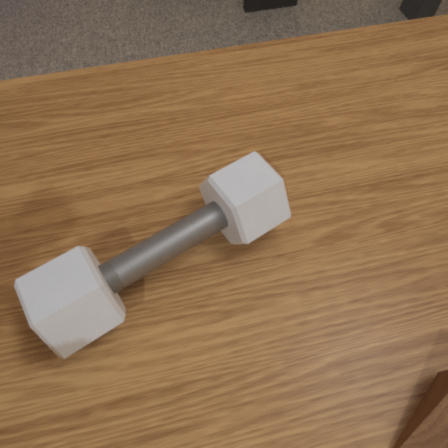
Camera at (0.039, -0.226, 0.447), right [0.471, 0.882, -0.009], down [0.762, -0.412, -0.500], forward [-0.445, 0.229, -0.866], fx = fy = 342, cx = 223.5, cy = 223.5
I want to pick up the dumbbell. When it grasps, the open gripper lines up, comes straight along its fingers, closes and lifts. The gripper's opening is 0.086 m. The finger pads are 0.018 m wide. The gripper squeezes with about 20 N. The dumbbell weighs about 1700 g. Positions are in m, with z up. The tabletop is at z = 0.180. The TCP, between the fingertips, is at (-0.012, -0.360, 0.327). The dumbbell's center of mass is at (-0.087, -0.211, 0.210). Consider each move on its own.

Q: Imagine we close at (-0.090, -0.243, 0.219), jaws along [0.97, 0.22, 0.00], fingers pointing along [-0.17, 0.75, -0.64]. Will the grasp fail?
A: Yes

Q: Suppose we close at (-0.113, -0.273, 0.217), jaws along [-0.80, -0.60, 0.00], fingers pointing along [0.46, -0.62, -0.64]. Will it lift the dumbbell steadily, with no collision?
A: No
